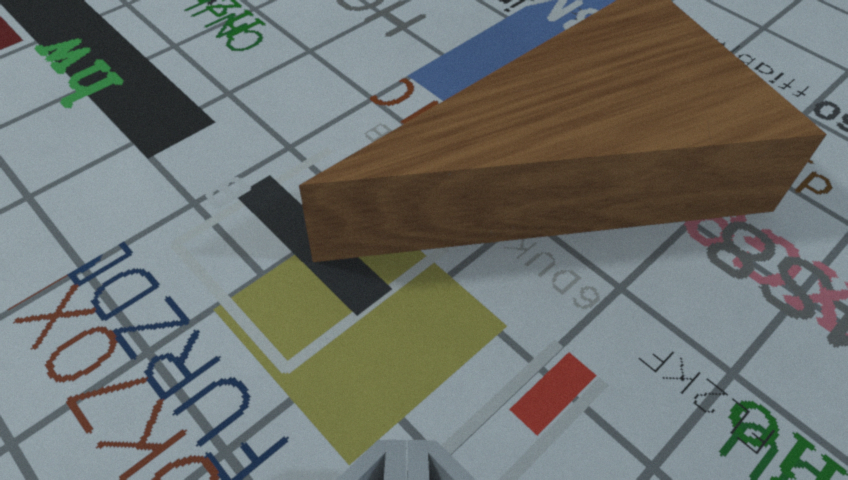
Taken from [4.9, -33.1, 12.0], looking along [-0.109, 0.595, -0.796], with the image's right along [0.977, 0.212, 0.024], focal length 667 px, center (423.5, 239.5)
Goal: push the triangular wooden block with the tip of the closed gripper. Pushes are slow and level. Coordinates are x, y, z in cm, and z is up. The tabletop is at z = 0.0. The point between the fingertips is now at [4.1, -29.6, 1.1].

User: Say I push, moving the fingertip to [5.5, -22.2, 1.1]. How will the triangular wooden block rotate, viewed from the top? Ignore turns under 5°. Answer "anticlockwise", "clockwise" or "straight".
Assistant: clockwise

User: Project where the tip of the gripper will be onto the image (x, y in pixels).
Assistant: [538, 158]

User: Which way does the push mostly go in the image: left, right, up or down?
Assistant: up

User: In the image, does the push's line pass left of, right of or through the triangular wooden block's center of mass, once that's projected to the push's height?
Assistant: Left of it

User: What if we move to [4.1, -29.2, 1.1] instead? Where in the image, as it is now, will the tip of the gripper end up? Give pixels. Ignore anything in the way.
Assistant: [412, 440]

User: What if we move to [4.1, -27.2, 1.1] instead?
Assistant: [436, 340]
